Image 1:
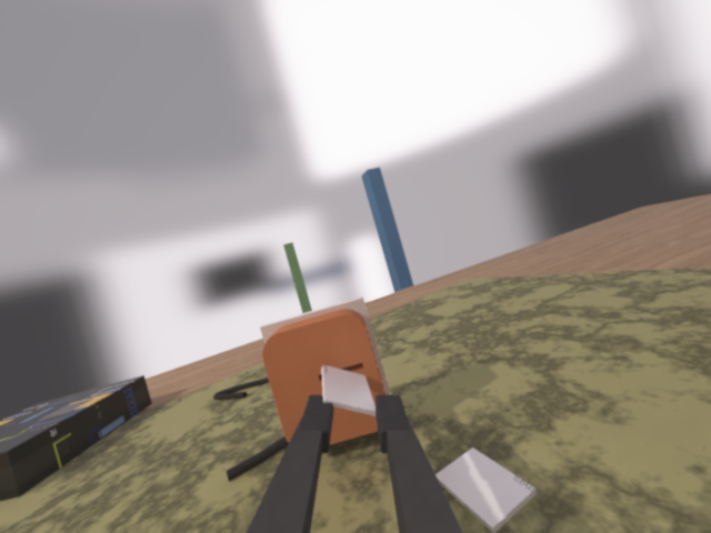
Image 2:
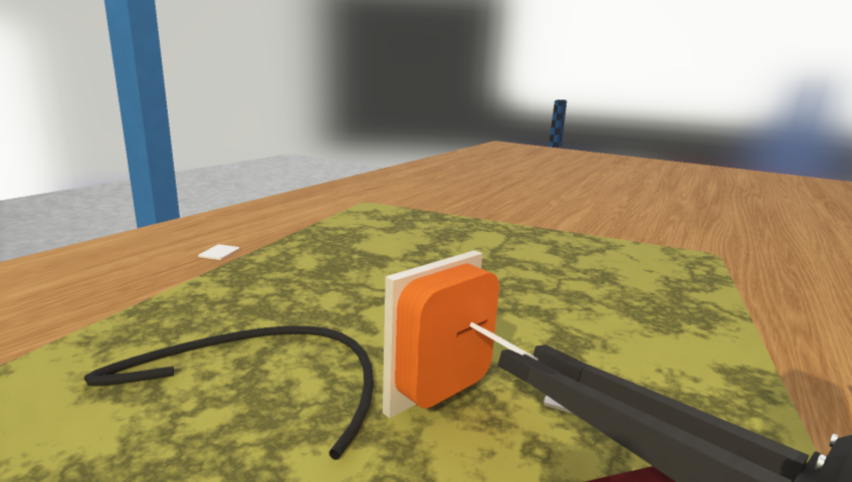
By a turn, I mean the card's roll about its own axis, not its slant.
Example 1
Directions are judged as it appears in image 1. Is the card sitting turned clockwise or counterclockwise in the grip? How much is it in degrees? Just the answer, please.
18.7° clockwise
